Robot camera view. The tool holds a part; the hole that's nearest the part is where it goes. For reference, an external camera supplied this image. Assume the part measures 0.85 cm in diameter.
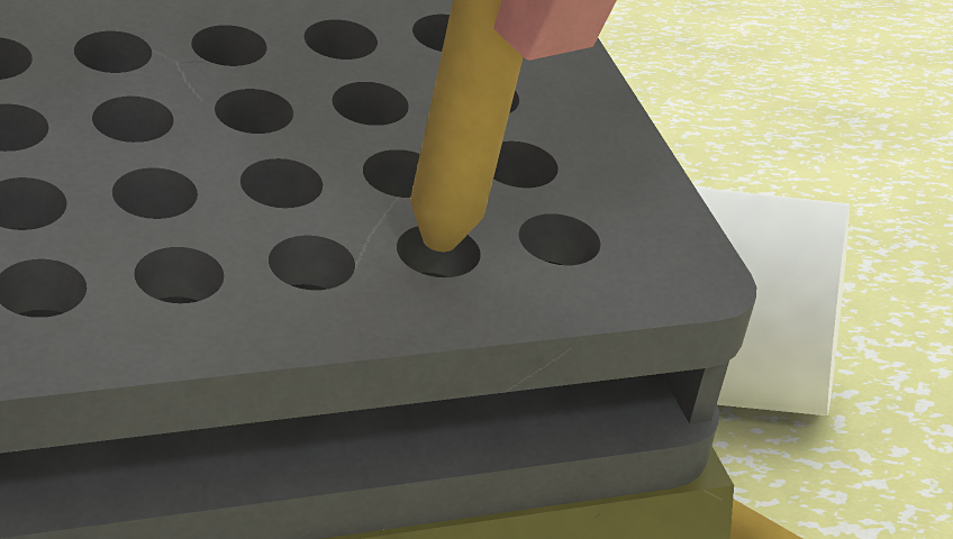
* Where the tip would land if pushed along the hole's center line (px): [438, 250]
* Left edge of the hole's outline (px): [396, 243]
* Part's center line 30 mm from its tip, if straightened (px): [475, 13]
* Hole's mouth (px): [438, 250]
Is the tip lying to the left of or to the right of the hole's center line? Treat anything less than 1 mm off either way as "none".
none
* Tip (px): [439, 241]
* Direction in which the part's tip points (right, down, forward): [-0.20, 0.79, 0.58]
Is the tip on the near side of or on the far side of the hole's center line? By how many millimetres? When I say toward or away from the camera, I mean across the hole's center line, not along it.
0 mm
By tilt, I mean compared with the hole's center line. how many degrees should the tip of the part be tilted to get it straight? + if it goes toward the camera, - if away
-2.9°
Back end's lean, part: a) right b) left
a
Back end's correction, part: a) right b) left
b
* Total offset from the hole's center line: 0 mm
